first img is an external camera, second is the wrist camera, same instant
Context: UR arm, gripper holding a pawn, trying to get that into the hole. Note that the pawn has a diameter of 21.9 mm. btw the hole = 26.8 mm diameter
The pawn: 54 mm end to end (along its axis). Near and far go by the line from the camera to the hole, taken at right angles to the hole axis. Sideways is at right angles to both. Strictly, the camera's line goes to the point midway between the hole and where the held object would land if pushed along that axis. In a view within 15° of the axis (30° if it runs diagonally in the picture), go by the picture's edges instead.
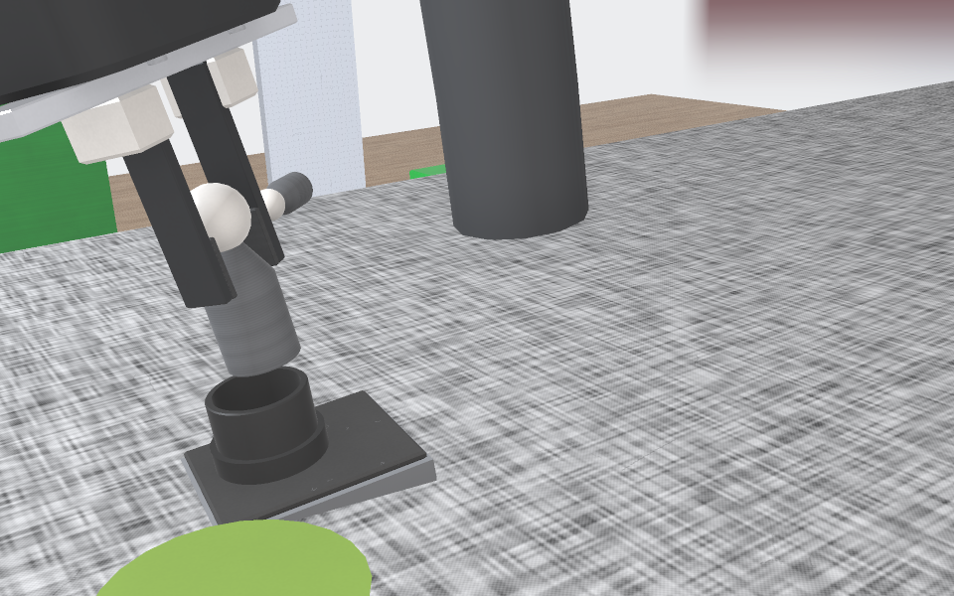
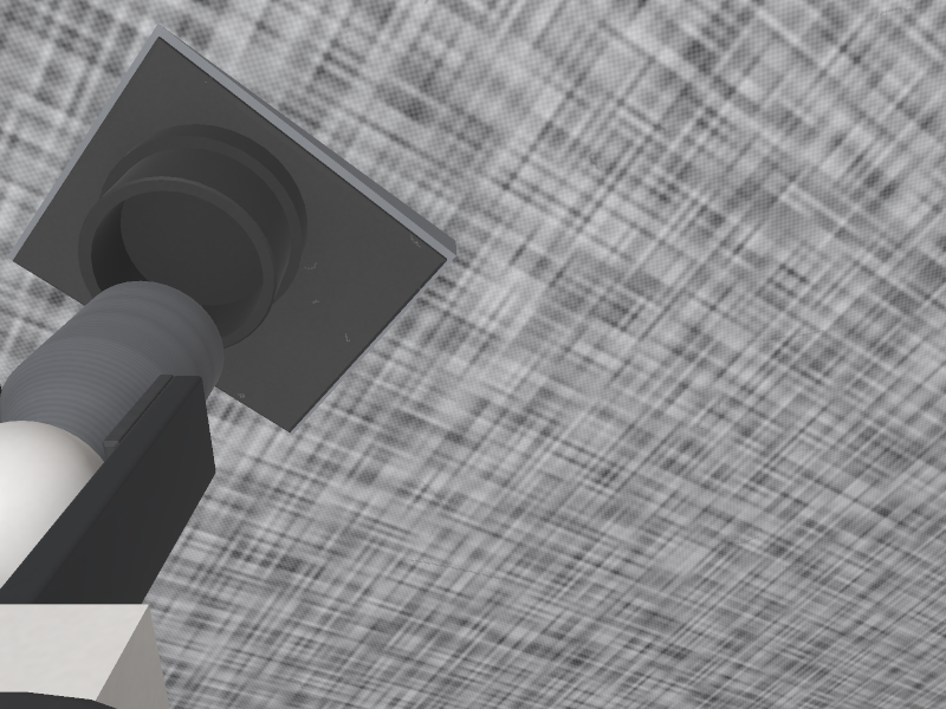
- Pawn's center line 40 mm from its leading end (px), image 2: [34, 492]
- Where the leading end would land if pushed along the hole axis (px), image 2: [172, 313]
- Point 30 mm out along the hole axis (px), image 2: [116, 367]
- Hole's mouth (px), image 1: [256, 388]
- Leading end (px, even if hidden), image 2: [152, 347]

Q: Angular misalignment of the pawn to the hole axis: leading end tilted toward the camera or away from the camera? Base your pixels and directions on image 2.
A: Away
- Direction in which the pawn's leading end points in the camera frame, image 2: [-0.03, -0.42, 0.91]
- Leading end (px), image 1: [265, 360]
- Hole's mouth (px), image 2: [178, 271]
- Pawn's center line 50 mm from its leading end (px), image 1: [207, 198]

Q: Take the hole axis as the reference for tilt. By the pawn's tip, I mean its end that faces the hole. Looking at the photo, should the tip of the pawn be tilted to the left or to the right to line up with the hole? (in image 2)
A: To the left.
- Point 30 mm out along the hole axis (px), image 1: [233, 297]
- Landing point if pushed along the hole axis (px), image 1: [273, 393]

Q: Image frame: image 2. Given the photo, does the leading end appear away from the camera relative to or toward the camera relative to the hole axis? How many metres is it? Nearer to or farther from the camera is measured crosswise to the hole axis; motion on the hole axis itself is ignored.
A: Away, 0.0075 m

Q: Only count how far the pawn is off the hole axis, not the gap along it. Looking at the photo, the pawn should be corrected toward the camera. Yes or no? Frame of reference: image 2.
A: Yes

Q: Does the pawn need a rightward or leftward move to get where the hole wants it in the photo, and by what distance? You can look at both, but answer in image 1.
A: Leftward, 4.5 mm

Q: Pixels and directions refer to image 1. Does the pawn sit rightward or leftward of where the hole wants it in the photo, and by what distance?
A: Rightward, 4.5 mm
